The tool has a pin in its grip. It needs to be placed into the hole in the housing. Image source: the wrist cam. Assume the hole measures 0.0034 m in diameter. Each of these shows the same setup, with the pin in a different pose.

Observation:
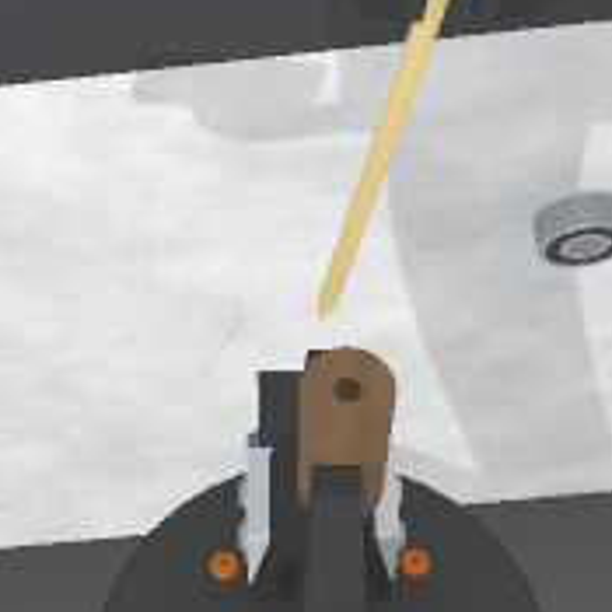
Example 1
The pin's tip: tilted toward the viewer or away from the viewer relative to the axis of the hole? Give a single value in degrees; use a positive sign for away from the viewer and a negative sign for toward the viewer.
-5

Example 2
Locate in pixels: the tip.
(321, 319)

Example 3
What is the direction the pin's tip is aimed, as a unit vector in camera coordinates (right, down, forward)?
[-0.19, 0.55, 0.81]

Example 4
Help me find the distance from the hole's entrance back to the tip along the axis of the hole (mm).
8.9

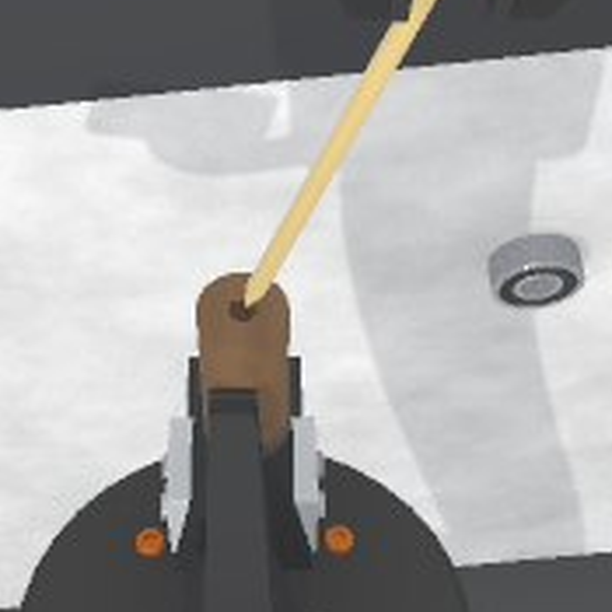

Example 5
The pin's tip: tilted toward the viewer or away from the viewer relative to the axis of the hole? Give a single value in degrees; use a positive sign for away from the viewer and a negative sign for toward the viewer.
1

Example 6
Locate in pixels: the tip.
(246, 305)

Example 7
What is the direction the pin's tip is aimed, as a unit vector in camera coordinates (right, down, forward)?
[-0.34, 0.52, 0.78]

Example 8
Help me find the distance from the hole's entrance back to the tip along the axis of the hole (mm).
10.4

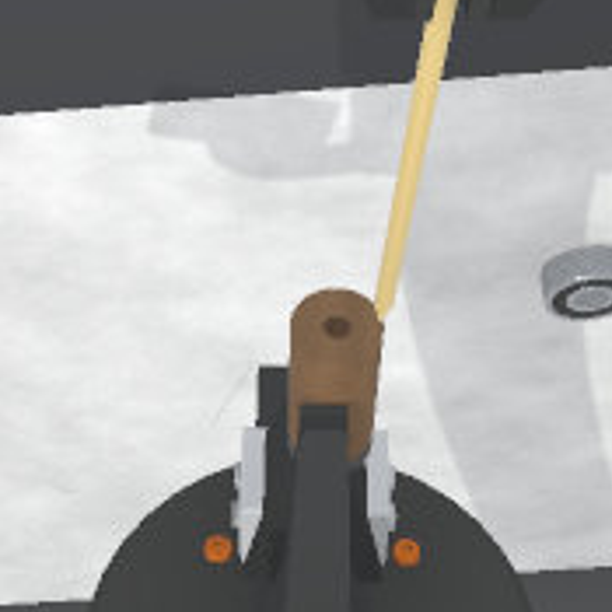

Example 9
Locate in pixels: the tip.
(380, 319)

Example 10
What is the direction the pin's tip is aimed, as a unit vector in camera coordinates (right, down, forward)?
[-0.07, 0.56, 0.83]

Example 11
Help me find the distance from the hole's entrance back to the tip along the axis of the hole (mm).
8.8
